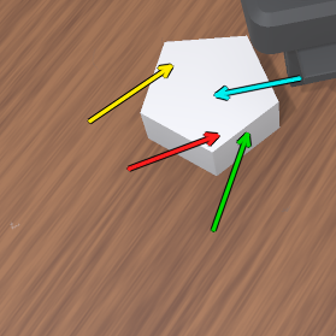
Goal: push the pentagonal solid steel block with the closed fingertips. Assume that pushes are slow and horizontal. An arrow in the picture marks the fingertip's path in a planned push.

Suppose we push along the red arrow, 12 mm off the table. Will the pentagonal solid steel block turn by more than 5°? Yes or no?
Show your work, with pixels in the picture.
The push goes from [129, 168] to [216, 135].
In the picture, it goes mostly right.
The center of mass is at [210, 101].
The push's line passes below the center of mass.
Pushing right, below the center of mass, turns it counterclockwise.
Answer: Yes
